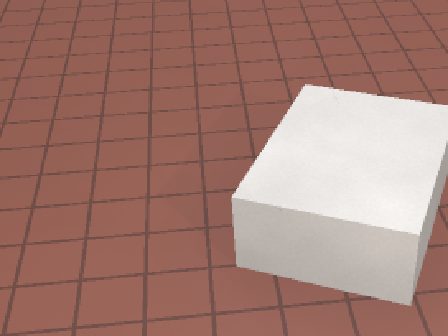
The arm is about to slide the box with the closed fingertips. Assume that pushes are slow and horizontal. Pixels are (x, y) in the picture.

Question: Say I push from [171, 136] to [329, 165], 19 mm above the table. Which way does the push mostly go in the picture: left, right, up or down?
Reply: right

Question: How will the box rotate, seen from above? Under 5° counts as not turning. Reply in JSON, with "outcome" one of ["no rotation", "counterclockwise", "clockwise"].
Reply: {"outcome": "no rotation"}
